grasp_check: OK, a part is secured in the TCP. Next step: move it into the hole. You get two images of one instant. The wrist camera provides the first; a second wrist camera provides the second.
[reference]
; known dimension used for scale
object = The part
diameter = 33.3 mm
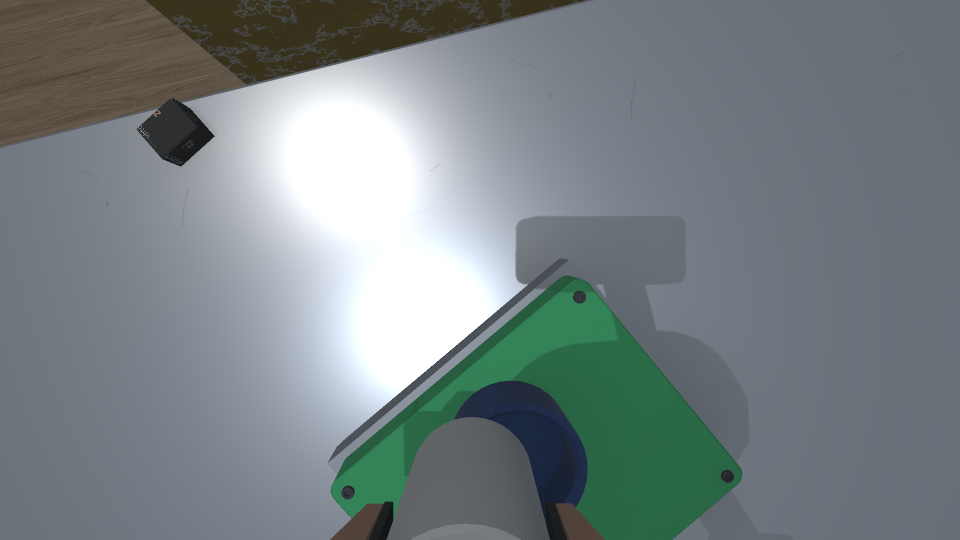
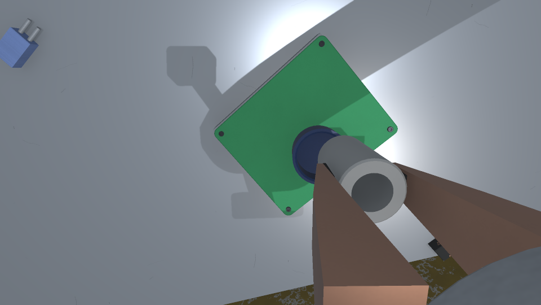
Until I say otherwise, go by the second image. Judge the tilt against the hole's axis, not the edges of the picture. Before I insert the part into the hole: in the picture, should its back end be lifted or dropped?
Lifted
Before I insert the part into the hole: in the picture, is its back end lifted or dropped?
Dropped
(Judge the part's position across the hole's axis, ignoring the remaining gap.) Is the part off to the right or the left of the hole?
It's off to the right.
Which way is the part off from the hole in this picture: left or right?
right
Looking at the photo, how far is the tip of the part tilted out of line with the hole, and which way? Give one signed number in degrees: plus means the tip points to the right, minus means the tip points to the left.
-3°
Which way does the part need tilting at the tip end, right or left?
Right
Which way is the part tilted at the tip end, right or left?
Left
